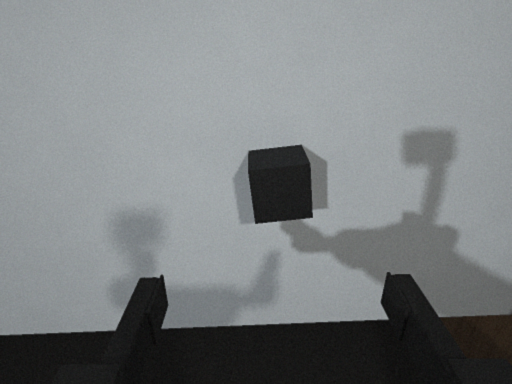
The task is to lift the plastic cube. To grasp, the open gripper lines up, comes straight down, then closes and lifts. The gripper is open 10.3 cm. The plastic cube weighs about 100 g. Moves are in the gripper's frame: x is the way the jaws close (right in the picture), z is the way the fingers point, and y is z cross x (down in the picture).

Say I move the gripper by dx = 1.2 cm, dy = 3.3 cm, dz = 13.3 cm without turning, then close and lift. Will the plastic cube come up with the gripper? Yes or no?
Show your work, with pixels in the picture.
Open fingertips: [220, 211] and [335, 210]
Their height above the table: 2.8 cm
Way in: clear.
The fingers overlap it by 2.1 cm from their tips.
Width at the pads: 4.8 cm
Once gripped, the pads press on it head-on.
Weight: about 100 g
Center of mass: [279, 182], 2.3 cm horizontally from the middle of where it's gripped
The pads can hold that.
Answer: Yes
